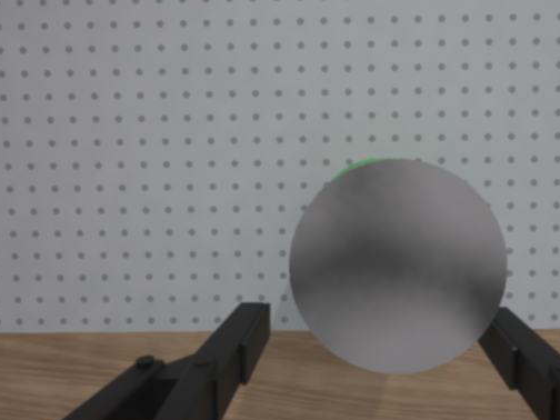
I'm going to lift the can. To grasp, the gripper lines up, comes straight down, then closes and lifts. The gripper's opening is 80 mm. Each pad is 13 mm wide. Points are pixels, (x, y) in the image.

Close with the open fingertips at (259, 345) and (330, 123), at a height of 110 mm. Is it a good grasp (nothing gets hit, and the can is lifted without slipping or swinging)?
No
